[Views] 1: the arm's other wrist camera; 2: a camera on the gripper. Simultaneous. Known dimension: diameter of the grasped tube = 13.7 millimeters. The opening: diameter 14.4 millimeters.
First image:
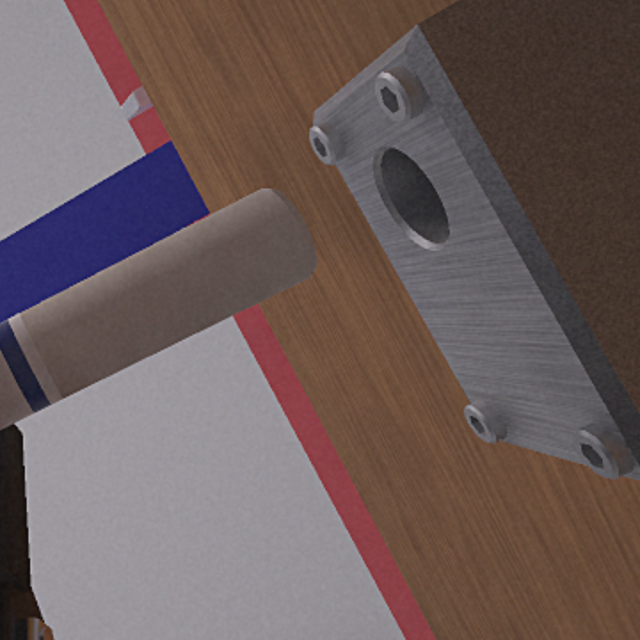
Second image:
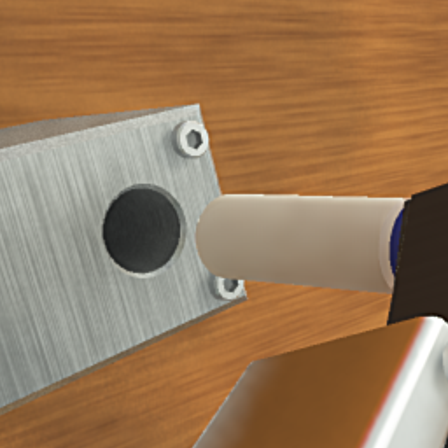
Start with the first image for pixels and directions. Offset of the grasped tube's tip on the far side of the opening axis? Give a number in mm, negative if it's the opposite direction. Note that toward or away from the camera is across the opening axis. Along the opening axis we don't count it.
-2.2
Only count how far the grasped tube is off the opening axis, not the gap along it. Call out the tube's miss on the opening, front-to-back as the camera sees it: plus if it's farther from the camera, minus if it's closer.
-2.2 mm
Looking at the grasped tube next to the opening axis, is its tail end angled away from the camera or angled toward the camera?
toward
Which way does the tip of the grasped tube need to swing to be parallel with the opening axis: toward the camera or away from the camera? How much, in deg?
2° toward
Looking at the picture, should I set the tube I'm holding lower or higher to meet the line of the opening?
lower
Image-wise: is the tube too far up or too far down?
Too far up
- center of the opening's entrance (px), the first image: (409, 199)
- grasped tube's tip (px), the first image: (291, 230)
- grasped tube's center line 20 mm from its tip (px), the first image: (153, 299)
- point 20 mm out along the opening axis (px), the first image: (267, 275)
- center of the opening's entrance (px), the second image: (145, 230)
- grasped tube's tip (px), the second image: (226, 236)
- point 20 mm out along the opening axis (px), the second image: (224, 232)
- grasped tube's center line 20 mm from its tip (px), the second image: (318, 241)
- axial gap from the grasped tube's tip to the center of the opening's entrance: 15.1 mm
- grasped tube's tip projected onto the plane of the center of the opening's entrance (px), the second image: (168, 234)
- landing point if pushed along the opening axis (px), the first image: (400, 170)
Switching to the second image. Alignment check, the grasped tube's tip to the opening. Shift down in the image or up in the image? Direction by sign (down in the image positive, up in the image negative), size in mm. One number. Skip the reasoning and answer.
-0.6
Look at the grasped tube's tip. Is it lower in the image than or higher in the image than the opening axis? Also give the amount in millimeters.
0.6 mm lower
